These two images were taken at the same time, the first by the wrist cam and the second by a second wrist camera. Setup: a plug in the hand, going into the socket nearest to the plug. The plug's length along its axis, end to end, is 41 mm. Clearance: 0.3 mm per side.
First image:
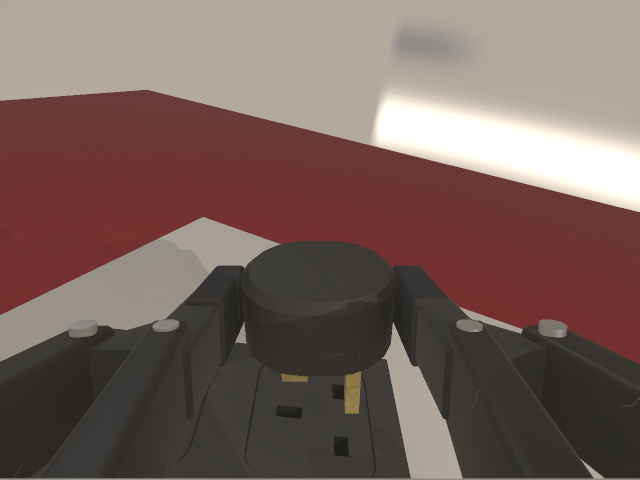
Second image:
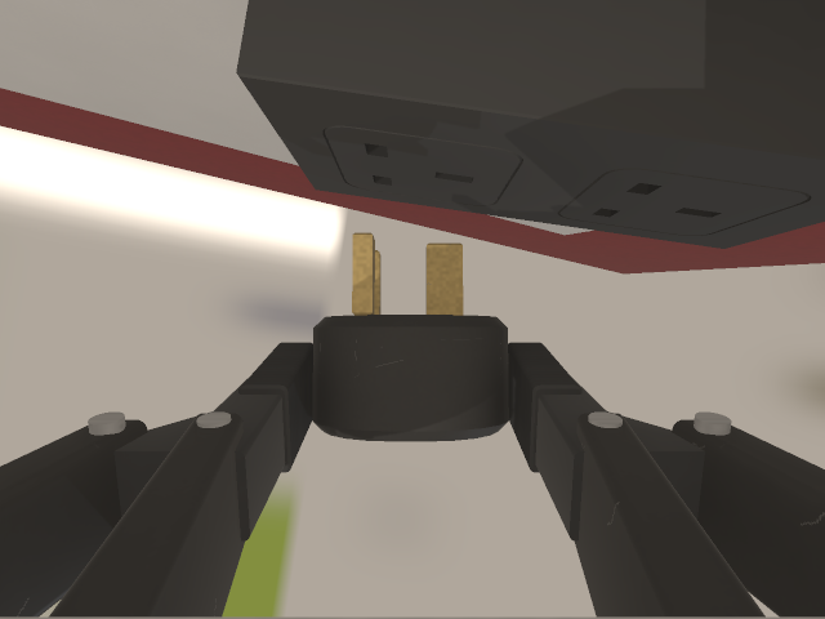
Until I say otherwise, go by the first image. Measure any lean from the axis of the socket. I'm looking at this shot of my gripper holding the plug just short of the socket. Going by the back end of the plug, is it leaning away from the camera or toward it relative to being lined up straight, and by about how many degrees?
Toward the camera, 2°
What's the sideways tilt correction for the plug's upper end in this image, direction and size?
Right, 8°
